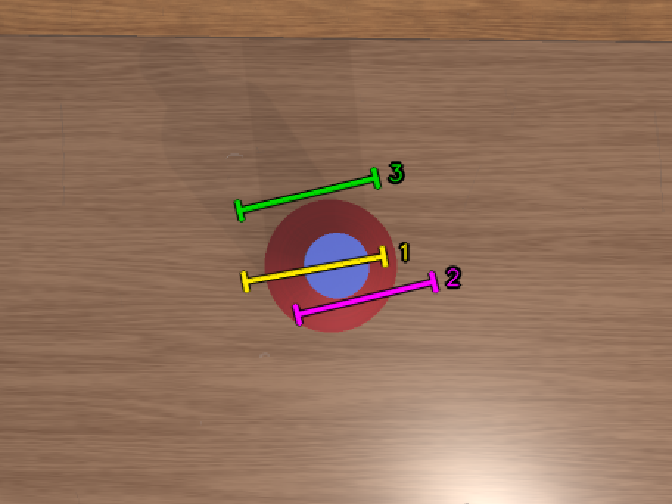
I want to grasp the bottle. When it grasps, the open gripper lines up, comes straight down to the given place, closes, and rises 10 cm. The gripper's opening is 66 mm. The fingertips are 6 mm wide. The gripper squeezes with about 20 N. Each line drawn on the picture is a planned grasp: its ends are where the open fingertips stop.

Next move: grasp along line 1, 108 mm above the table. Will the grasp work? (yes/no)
yes
